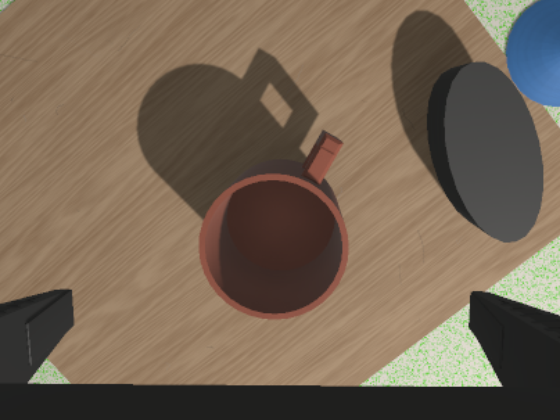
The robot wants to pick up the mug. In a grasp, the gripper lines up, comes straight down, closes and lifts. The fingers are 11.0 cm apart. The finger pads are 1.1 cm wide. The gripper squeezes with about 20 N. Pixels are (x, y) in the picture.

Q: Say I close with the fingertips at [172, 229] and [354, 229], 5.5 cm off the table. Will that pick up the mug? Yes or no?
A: Yes
